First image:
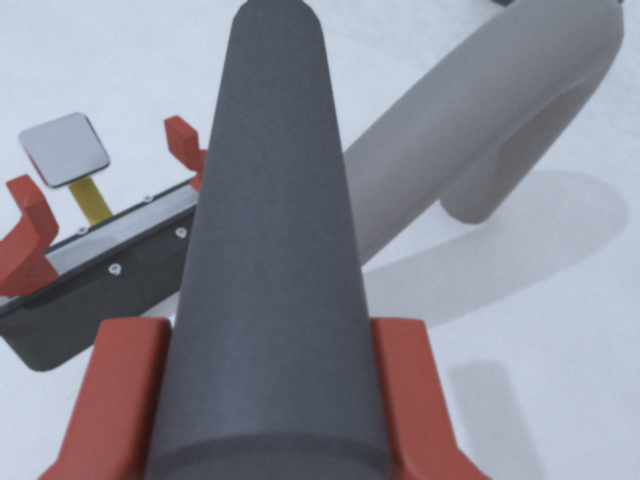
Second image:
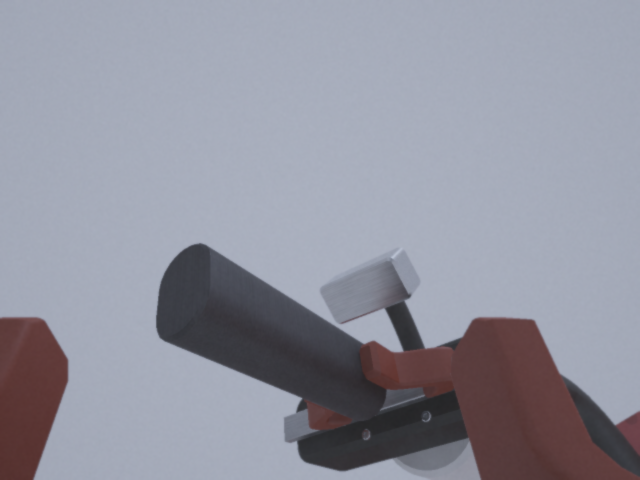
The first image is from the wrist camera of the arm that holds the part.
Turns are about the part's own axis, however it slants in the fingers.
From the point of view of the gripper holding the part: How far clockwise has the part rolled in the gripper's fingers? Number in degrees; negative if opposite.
5.9
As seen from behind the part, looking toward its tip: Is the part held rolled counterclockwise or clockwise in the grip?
Clockwise
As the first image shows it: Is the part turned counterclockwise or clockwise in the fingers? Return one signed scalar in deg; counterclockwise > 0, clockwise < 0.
-5.9
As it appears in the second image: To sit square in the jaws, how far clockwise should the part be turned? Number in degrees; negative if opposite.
5.9
